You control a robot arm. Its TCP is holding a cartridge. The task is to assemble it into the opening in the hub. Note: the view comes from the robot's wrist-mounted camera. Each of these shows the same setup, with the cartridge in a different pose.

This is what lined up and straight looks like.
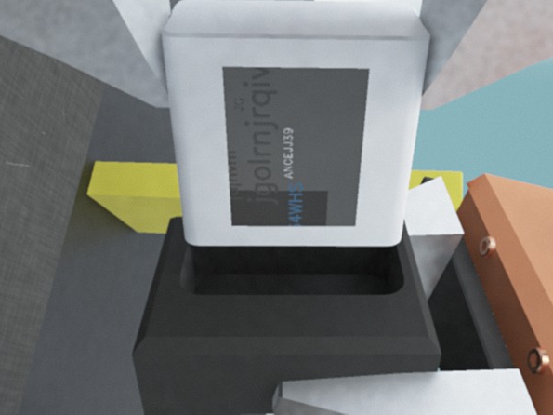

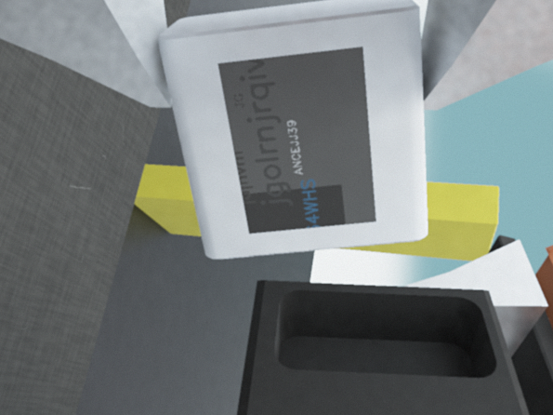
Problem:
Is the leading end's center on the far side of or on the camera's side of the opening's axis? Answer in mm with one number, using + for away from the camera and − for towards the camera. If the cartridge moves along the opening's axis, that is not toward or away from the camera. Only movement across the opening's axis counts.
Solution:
2
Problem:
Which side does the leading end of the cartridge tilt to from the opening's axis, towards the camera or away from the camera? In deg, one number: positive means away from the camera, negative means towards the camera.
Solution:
-7.2
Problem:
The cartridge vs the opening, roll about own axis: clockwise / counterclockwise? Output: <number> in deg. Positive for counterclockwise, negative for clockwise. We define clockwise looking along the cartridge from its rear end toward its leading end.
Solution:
1.5
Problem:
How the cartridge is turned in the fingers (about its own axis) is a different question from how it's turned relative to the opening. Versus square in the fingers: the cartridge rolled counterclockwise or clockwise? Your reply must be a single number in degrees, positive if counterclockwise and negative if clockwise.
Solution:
-2.6
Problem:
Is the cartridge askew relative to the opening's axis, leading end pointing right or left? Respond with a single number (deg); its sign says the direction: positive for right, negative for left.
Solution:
9.1
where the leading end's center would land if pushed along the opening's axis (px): x=311, y=317
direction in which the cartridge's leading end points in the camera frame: [0.12, 0.90, 0.42]

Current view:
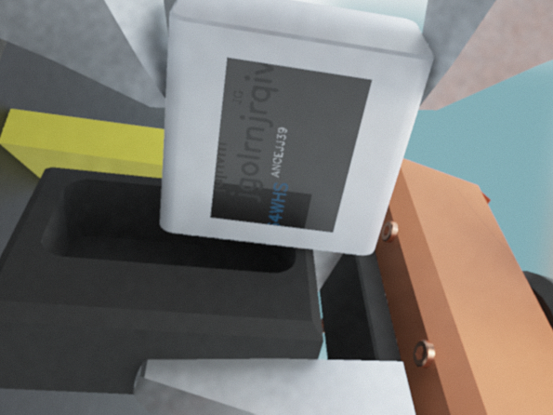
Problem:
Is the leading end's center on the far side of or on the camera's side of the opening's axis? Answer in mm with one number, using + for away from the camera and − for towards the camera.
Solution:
5
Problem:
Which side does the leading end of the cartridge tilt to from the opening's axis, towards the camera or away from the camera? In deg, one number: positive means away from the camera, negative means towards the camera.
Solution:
-2.0
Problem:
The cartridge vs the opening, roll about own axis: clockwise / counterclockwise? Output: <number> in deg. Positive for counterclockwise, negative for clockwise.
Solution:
-2.8
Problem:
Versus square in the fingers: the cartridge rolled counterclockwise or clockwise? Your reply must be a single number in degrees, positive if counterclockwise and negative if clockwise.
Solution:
0.1
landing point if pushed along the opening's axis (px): x=269, y=218
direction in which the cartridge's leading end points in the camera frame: [-0.17, 0.82, 0.55]

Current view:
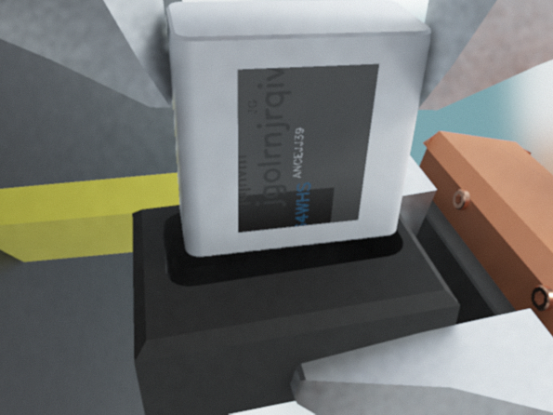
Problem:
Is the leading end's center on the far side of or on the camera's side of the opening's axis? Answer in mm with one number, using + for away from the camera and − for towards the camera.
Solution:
4
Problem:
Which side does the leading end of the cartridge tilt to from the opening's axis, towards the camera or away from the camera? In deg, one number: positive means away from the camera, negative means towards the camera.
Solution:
-0.5
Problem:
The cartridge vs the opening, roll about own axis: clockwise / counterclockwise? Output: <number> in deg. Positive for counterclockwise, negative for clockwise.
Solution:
0.1
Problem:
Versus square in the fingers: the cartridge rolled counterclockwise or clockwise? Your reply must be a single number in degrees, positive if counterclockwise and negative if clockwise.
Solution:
13.0
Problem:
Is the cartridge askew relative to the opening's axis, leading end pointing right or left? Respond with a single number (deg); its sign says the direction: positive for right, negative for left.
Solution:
-2.2
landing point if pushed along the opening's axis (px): x=287, y=222
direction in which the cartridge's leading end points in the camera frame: [-0.06, 0.84, 0.54]

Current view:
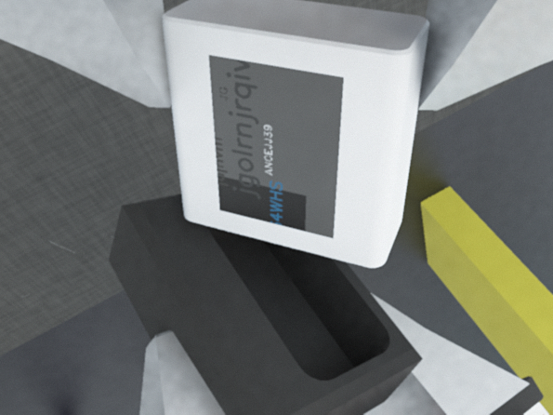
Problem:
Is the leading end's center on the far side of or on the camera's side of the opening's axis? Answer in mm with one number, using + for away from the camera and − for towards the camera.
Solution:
5
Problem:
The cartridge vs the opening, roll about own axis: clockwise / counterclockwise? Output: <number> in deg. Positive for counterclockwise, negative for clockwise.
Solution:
31.8
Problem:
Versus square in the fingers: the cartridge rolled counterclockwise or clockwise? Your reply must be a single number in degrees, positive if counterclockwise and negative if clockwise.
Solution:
-21.8
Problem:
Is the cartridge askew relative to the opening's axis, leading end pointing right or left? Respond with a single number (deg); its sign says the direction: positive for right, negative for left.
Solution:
20.4
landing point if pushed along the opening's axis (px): x=278, y=247
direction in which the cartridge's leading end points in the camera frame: [-0.02, 0.83, 0.55]

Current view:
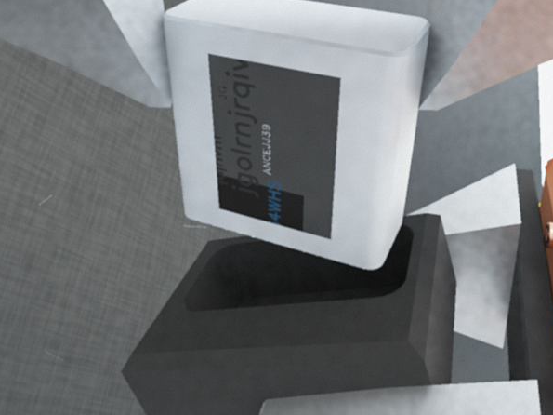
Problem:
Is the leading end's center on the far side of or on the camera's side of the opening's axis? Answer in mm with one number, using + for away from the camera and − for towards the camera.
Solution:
6
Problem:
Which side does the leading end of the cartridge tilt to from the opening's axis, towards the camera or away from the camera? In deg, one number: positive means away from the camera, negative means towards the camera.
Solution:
11.7
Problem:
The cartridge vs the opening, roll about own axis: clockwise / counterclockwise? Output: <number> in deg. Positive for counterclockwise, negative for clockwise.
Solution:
-8.3
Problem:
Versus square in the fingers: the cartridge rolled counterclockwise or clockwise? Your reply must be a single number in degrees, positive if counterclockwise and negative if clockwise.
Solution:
-23.9
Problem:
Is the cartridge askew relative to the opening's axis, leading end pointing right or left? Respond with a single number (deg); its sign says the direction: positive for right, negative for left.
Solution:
-16.5
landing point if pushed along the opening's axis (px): x=303, y=246
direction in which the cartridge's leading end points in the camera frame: [-0.02, 0.83, 0.55]

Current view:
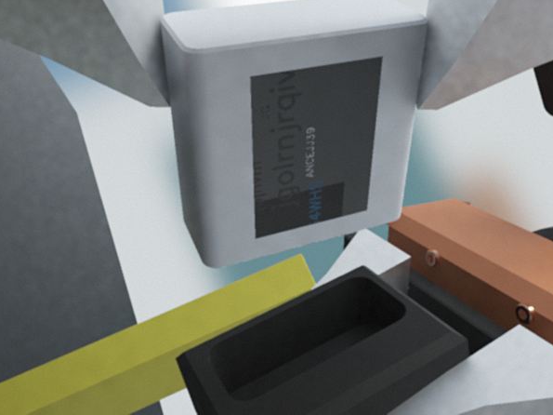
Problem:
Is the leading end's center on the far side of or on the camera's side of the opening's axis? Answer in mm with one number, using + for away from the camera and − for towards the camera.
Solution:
-6
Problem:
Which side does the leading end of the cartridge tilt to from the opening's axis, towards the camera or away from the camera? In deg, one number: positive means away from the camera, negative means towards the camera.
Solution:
10.9
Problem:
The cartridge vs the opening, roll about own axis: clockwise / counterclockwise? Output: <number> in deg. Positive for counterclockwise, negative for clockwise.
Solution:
-4.8
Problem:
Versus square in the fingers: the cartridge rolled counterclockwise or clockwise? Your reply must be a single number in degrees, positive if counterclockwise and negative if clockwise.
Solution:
22.8
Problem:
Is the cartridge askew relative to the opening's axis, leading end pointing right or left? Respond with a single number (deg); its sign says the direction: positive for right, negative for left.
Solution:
-11.2
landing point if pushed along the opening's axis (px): x=323, y=345
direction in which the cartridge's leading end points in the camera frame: [-0.02, 0.83, 0.55]

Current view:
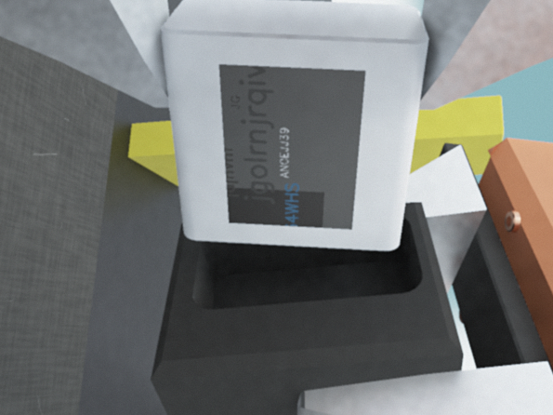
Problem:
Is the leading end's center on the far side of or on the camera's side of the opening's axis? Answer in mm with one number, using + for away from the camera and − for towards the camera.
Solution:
4
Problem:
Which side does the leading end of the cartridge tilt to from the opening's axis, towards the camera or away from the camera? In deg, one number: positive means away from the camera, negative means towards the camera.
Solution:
-5.2
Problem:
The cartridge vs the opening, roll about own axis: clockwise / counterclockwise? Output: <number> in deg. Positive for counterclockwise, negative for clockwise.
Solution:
-4.7
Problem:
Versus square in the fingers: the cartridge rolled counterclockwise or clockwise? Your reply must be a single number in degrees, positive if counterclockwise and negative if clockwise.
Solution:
-4.7
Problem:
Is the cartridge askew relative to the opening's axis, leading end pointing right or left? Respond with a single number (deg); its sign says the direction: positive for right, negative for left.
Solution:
-7.6
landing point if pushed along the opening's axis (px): x=297, y=245
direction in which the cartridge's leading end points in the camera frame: [-0.02, 0.83, 0.55]
